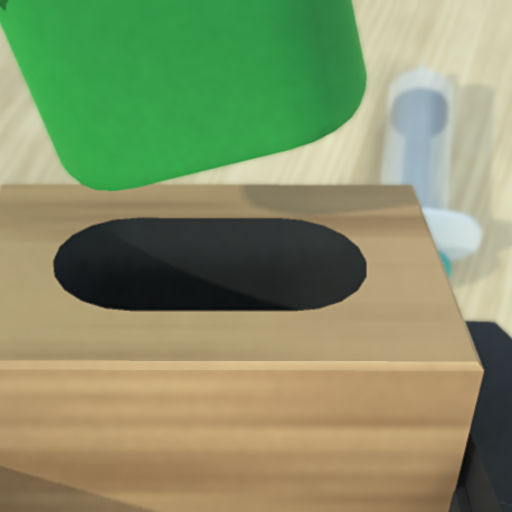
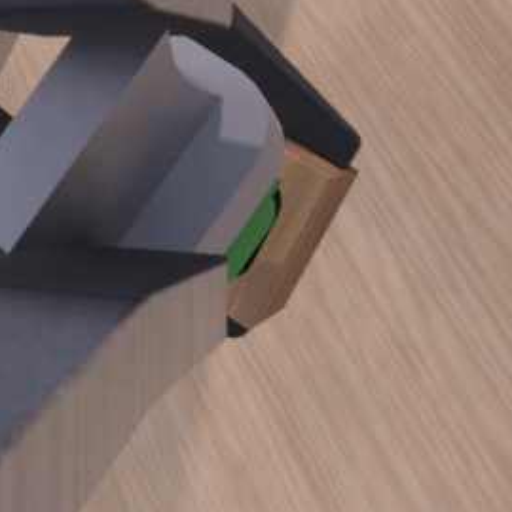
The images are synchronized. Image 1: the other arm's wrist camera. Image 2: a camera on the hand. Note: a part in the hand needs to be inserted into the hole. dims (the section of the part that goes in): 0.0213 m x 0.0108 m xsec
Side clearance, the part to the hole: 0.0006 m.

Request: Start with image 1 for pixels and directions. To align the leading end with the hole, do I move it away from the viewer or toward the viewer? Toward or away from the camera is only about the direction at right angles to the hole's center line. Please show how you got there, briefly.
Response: Image 1: leading end at (213, 129), hole at (209, 261)
Image 2: leading end at (230, 236), hole at (238, 224)
Let g be the gap along the axis, d the offset away from image 1's camera, and s the offset to the right in image 1
s ≈ 0.0 mm
In image 1 it looks 8.9 mm out along the axis: 0.83 g + 0.55 d = 8.9
In image 2 it looks 2.1 mm out along the axis: 0.36 g - 0.6 d + 0.72 s = 2.1
Solving: g = 9.3 mm, d = 2.1 mm
So: Toward
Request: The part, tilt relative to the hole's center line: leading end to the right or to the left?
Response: Right
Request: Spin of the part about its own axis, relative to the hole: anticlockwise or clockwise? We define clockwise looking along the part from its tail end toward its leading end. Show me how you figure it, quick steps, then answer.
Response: Across its leading end, its midline runs from (76, 164) to (360, 92)
Matched to the hole, that would run from (75, 167) to (359, 88)
So it's rolled about 3° clockwise
So: Clockwise
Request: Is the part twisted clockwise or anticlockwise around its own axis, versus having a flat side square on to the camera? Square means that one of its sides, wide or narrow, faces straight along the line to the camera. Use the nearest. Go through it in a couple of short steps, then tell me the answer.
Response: Across its leading end, its midline runs from (76, 164) to (360, 92)
Square to the camera, that would run from (75, 176) to (355, 81)
So it's rolled about 9° clockwise
So: Clockwise
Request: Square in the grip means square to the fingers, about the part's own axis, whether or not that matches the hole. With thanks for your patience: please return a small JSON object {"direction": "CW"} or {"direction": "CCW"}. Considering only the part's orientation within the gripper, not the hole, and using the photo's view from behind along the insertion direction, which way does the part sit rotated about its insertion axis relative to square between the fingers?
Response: {"direction": "CW"}
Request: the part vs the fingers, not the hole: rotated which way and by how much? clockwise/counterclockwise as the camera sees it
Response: clockwise, 31°
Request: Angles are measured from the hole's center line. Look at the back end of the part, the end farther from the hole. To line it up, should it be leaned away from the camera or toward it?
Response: Away
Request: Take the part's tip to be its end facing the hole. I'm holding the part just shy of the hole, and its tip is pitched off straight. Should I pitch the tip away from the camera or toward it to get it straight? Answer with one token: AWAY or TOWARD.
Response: TOWARD
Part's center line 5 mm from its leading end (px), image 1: (192, 63)
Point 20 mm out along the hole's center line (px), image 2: (198, 237)
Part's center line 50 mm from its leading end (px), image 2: (143, 177)
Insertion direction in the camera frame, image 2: [0.36, -0.06, 0.93]
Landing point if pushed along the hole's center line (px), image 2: (247, 230)
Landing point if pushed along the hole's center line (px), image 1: (210, 245)
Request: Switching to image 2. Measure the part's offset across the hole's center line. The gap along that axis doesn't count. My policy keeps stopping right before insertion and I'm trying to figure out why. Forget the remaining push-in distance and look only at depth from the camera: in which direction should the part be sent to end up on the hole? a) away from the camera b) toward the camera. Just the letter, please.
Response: a
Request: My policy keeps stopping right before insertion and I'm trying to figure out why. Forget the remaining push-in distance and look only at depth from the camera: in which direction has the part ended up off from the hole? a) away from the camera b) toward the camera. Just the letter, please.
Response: b
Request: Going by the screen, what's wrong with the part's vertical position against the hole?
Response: It's low
